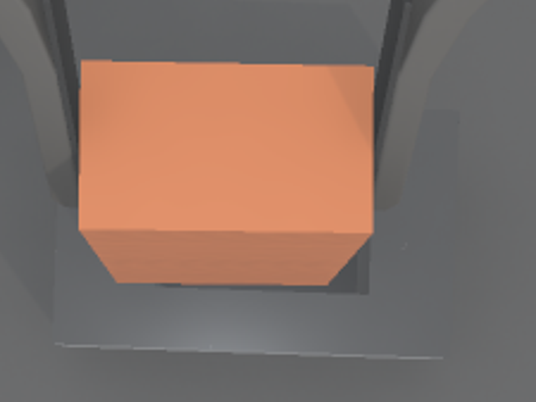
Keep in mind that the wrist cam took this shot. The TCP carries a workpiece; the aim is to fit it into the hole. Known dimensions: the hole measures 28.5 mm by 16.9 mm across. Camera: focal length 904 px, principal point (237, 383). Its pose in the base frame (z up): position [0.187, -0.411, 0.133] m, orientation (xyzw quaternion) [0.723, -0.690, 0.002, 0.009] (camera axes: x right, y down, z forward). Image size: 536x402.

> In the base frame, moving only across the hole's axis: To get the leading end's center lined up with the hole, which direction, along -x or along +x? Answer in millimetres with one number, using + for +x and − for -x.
-0.1

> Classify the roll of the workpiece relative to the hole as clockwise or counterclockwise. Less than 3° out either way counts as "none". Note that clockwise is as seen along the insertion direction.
none

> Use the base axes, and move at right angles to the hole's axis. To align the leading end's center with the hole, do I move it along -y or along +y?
-y

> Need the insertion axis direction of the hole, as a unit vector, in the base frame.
[0.00, 0.00, -1.00]

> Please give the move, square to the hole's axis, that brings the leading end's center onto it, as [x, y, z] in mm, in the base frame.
[-0.1, -5.5, 0.0]

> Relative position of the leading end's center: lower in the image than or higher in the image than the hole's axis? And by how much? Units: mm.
0.3 mm higher

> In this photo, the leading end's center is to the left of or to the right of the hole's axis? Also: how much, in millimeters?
5.5 mm left

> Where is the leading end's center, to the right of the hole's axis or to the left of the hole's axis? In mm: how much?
5.5 mm left

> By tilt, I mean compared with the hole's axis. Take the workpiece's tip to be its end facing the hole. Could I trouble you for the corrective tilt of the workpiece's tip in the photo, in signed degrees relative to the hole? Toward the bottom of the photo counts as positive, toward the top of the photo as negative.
-3°

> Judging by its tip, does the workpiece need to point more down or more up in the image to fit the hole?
up
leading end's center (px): (222, 224)
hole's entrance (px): (264, 227)
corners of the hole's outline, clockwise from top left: (158, 160), (373, 168), (368, 294), (154, 286)
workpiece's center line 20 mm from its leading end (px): (224, 186)
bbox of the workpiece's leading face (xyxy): [117, 162, 327, 285]
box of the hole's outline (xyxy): [154, 160, 373, 294]
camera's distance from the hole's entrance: 12.2 cm

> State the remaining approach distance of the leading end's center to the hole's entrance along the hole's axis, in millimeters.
Hard to tell from nearly end-on: roughly 0 to 6 mm. A look from the side would help.
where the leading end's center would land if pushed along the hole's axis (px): (222, 225)
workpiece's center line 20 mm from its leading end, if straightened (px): (222, 194)
